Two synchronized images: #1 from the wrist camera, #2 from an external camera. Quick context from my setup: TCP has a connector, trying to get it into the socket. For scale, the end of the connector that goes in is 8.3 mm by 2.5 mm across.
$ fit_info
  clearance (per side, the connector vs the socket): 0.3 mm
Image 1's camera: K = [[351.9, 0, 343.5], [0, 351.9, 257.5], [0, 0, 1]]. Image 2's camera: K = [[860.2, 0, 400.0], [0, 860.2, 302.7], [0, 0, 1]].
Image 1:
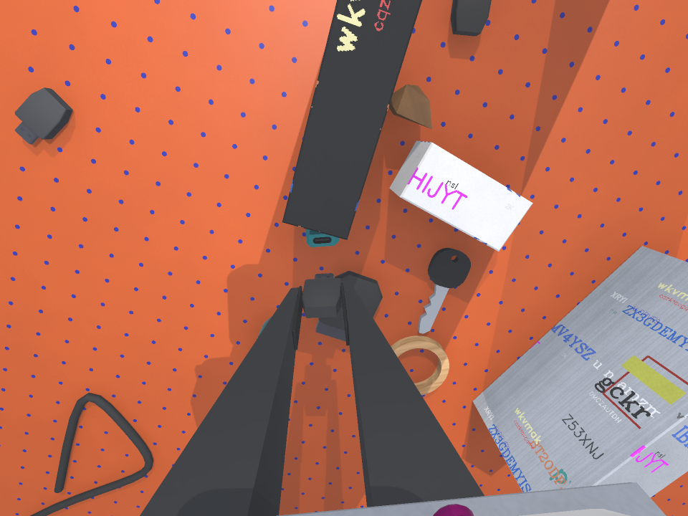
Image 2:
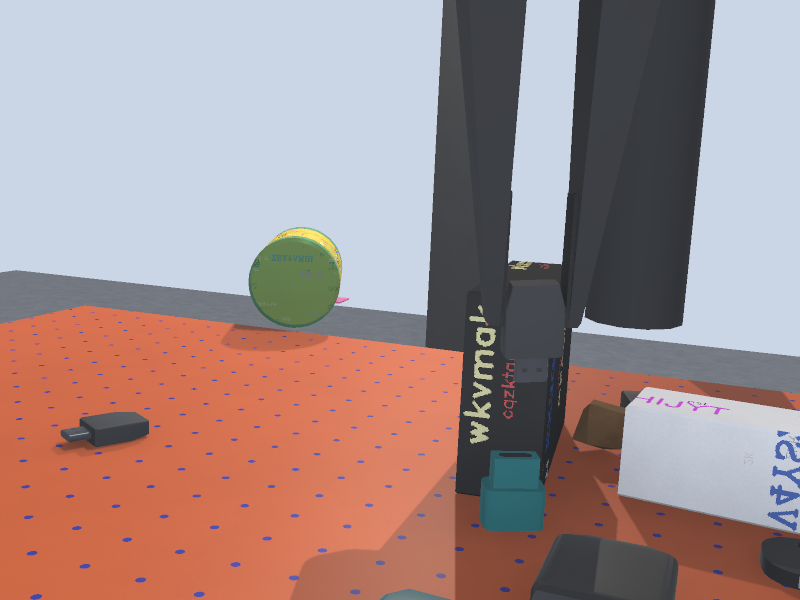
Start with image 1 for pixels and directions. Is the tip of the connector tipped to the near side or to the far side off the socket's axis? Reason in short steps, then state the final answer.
If it were straight, the connector would be seen about 23° from end-on
It's seen about 31° from end-on
Its tail end leans 31 - 23 = 8° to the far side, so its tip points to the near side
So: Near side
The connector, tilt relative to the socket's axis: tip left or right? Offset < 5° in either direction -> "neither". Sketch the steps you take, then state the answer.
Tip at (324,275)
20 mm back along its center line: (321,303)
If it were straight, that would be at (324,296)
The difference has a component of 2.8 px left
At about 2.71 px/mm, that's 2.8 / 2.71 = 1.0 mm
Its tail end leans asin(1.0 / 20) = 3° that way, so its tip points right
So: neither
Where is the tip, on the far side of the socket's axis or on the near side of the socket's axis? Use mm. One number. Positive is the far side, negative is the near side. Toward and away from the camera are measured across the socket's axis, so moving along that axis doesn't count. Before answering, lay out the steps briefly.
Image 1: tip at (324,275), socket at (322,240)
Image 2: tip at (530,380), socket at (515,455)
Let g be the gap along the axis, d the offset away from image 1's camera, and s the offset to the right in image 1
s ≈ 1.1 mm
In image 1 it looks 14.9 mm out along the axis: 0.29 g + 0.96 d - 0.01 s = 14.9
In image 2 it looks 18.4 mm out along the axis: 0.94 g - 0.33 d + 0.05 s = 18.4
Solving: g = 22.6 mm, d = 8.7 mm
So: 8.7
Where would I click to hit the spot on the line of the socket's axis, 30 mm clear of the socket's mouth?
(321,262)
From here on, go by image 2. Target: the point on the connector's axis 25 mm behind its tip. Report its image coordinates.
(534,283)
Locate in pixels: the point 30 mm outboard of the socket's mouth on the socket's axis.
(523,342)
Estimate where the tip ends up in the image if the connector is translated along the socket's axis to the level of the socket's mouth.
(524,467)
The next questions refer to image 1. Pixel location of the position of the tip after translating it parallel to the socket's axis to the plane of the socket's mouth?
(324,257)
